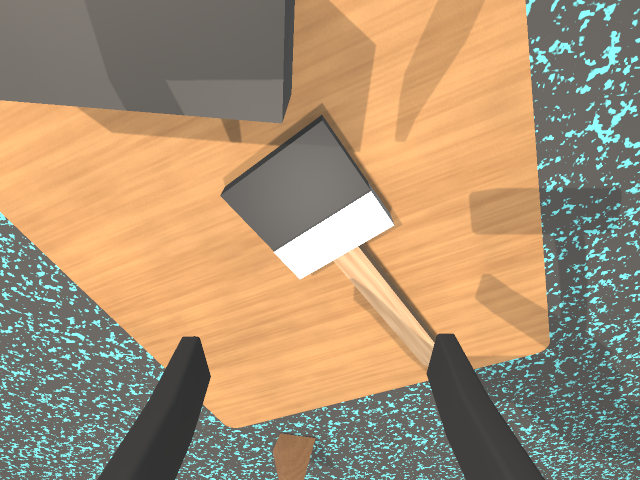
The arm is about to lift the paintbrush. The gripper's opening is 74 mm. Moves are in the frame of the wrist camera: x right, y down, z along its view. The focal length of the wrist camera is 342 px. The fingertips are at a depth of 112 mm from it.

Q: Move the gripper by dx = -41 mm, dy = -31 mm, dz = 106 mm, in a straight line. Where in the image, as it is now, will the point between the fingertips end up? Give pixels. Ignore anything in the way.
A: (255, 251)

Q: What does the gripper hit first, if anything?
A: The paintbrush

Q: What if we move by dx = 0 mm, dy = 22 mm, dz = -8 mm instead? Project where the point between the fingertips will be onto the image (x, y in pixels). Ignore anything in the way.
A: (318, 436)

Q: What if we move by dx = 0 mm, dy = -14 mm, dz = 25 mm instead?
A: (318, 300)

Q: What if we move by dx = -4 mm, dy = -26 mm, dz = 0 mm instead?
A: (307, 277)

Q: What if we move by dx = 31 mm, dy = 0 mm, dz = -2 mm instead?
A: (414, 359)
